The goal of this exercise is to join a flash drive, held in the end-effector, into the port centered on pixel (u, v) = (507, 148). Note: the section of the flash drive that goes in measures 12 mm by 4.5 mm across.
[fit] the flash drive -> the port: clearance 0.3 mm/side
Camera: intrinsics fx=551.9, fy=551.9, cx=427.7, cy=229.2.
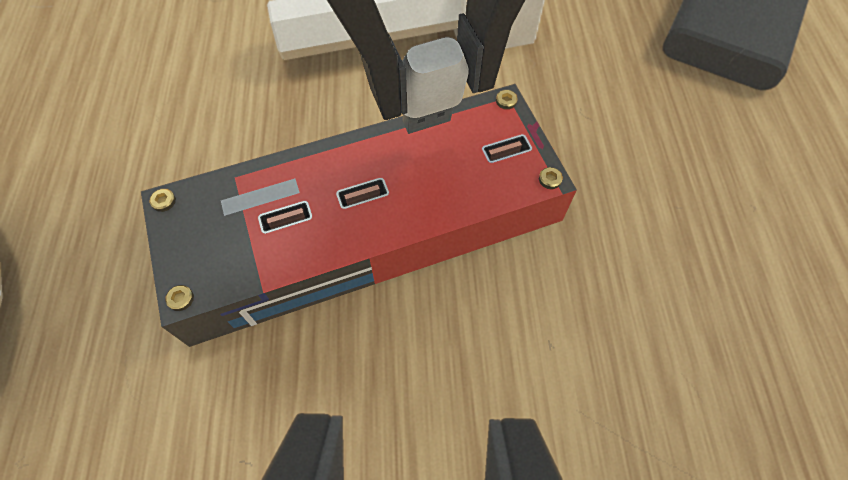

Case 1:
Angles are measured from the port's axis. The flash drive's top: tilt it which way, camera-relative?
Away from the camera.

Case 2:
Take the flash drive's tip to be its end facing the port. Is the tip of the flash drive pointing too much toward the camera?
No

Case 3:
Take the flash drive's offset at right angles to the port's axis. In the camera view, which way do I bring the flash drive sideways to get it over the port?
To the right

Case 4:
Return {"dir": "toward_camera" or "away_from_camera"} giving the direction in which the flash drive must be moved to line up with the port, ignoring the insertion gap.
{"dir": "away_from_camera"}

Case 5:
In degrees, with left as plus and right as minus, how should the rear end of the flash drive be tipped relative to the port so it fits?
+5°
